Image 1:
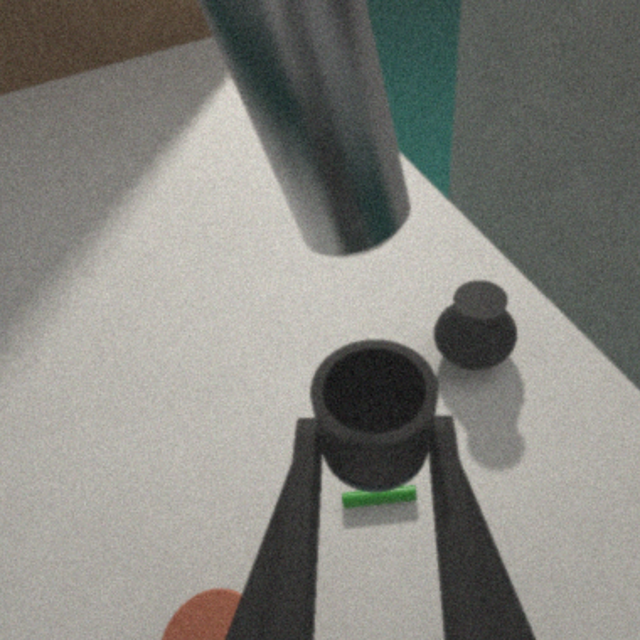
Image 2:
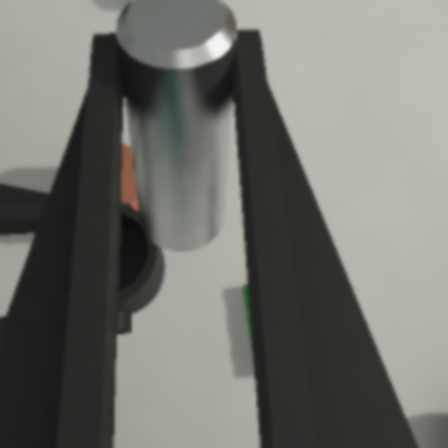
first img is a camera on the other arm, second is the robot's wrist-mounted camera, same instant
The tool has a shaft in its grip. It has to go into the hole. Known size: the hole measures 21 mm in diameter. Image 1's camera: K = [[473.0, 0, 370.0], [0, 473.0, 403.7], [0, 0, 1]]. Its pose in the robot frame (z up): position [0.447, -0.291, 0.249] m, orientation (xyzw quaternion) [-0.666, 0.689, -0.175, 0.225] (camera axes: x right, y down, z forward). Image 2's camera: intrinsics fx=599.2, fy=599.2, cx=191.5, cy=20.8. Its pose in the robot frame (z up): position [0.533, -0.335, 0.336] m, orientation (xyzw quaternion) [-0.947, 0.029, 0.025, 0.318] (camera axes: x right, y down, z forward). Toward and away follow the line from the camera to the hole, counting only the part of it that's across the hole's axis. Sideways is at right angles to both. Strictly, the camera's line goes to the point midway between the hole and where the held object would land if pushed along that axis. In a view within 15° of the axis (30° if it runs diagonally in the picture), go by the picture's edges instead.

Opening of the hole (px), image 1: (374, 388)
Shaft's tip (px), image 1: (358, 229)
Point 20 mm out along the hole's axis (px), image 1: (373, 319)
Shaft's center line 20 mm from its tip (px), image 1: (321, 117)
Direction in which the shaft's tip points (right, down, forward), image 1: [0.26, 0.58, 0.77]
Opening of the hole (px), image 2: (109, 251)
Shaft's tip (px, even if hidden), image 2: (182, 215)
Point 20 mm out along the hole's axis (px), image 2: (94, 232)
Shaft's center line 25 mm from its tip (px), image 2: (180, 153)
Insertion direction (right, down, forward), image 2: [0.06, 0.55, 0.83]
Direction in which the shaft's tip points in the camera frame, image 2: [0.01, 0.74, 0.67]
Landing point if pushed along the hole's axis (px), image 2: (188, 237)
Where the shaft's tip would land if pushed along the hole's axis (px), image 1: (362, 310)

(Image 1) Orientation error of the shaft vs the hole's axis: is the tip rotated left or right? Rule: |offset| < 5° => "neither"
Right

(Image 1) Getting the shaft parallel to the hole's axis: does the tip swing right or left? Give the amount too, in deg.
14° left

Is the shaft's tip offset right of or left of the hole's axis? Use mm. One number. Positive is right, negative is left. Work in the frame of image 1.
-2

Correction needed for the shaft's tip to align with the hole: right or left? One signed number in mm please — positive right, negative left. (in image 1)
2

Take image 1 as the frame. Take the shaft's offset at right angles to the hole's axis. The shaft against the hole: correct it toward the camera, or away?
toward the camera

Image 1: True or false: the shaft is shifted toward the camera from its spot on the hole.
False

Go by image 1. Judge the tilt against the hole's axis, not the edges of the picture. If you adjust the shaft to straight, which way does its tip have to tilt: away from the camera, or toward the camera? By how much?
Away from the camera, 4 degrees

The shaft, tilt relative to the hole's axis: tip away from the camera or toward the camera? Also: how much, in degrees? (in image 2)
11° toward

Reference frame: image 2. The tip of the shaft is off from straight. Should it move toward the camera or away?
away
